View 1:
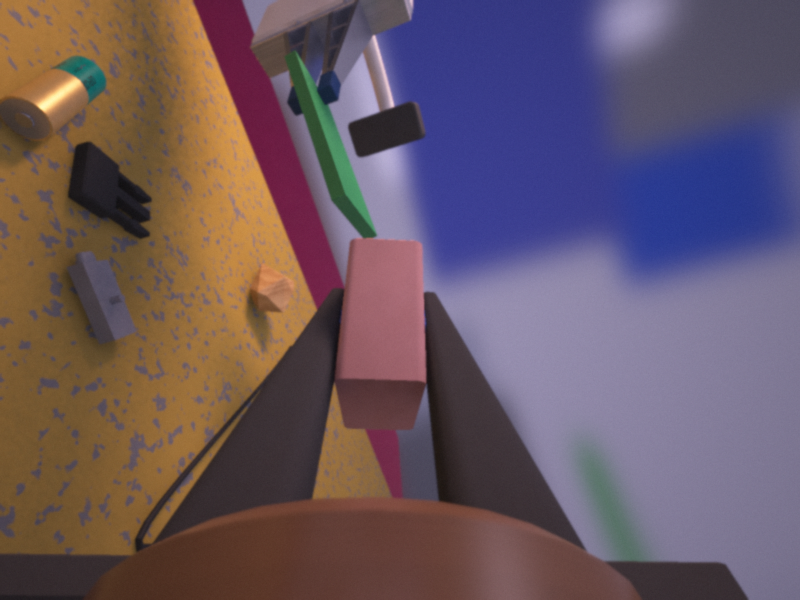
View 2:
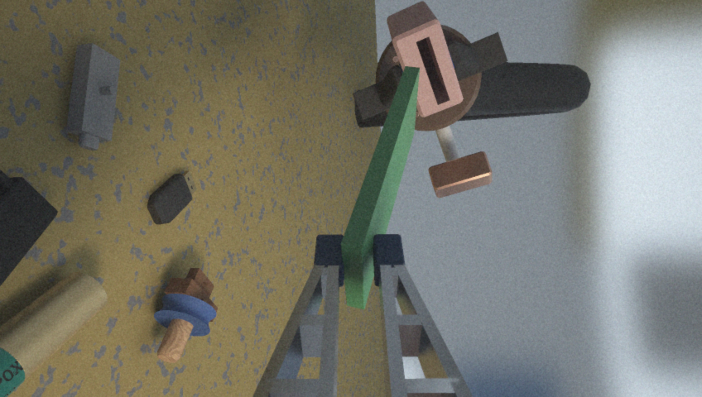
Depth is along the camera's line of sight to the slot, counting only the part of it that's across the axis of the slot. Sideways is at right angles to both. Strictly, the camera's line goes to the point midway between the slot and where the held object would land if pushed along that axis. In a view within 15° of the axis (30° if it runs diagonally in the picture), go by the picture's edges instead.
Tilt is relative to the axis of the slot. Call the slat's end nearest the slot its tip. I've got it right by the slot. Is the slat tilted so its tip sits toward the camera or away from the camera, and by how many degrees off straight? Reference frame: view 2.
Tip toward the camera, 6°
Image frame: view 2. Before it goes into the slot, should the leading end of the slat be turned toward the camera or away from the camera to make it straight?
away
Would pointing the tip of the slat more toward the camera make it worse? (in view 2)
Yes
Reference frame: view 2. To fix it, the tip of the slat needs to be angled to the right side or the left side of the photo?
It needs to be angled to the left side.
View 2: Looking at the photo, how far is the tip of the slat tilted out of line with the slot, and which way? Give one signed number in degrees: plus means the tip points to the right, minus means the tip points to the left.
20°
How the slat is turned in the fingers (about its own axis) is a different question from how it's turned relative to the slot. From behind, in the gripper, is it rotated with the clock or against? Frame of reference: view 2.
against
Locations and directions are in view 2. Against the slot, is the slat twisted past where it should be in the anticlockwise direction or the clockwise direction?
clockwise
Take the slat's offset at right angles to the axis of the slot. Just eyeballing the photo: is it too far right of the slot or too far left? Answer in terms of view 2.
It's too far left.
